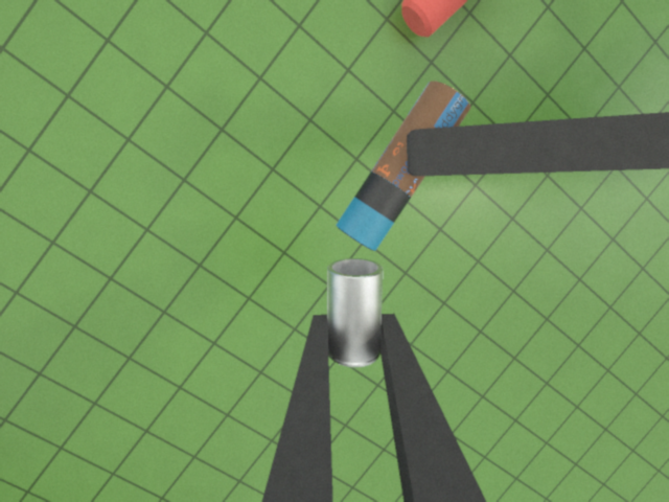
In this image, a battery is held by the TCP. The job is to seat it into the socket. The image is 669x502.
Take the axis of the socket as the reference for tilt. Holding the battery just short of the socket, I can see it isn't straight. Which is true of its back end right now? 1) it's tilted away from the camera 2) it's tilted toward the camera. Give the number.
1

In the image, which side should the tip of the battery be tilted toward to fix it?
Right

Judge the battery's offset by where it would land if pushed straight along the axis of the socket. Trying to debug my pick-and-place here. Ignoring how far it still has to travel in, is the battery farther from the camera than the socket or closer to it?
Closer

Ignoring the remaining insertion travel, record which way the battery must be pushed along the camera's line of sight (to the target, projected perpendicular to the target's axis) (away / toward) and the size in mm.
Away, 11.5 mm

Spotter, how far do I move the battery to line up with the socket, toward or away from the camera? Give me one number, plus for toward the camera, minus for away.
-11.5 mm
